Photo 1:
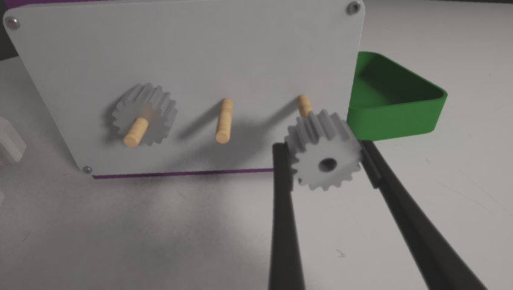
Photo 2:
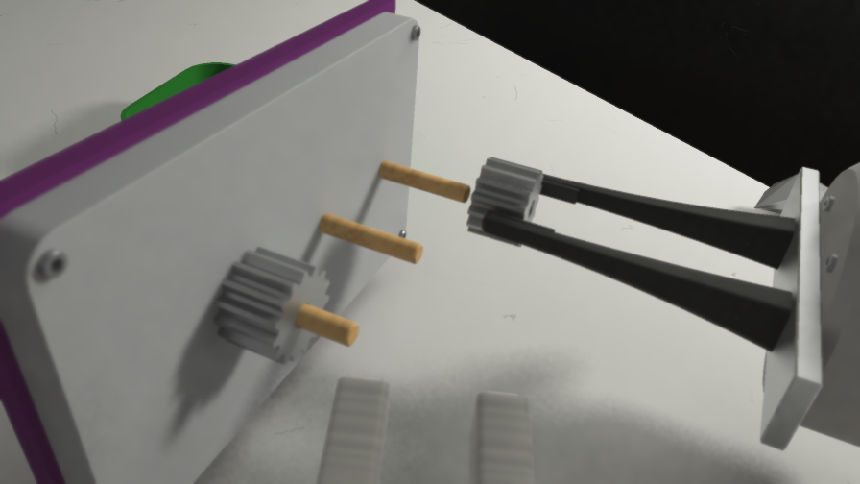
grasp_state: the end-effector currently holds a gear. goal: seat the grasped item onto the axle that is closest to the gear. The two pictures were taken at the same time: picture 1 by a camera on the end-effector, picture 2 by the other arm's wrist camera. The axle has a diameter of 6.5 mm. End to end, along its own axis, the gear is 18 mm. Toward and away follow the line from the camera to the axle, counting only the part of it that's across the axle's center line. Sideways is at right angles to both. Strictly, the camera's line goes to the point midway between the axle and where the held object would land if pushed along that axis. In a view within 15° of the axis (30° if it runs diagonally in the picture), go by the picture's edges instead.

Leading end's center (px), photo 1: (315, 137)
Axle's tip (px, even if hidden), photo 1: (313, 134)
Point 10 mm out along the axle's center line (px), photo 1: (318, 147)
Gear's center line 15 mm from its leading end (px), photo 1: (325, 159)
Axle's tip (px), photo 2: (467, 194)
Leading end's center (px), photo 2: (480, 194)
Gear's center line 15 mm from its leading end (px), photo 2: (521, 206)
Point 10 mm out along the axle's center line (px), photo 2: (494, 202)
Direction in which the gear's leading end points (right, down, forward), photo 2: [-0.92, -0.29, 0.25]
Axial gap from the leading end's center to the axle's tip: 4.5 mm
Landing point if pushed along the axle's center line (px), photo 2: (468, 191)
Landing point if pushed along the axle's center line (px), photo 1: (313, 131)

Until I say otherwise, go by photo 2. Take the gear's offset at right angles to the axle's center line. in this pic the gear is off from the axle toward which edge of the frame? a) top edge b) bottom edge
a

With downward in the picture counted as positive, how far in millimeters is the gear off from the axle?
-1.2 mm

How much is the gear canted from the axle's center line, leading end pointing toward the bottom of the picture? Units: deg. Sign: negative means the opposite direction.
1

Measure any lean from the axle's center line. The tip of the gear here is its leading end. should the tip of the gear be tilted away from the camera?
yes

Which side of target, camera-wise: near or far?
Near.

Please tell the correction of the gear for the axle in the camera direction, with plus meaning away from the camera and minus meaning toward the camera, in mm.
+0.8 mm
